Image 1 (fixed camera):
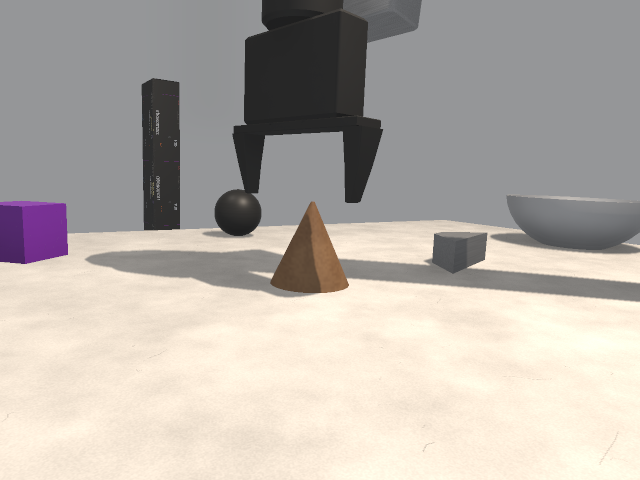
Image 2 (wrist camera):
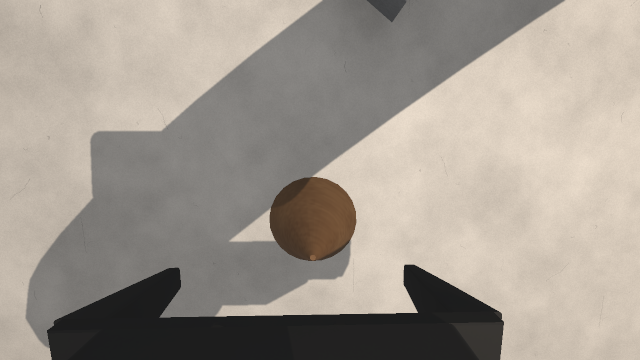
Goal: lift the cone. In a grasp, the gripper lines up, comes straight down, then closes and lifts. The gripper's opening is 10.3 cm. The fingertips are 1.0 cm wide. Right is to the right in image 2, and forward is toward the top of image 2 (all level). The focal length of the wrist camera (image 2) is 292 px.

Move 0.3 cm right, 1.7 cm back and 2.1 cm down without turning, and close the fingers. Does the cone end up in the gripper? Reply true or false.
false

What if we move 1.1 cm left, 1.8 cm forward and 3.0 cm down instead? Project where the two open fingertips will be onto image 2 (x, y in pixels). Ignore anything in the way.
[182, 220] and [368, 218]
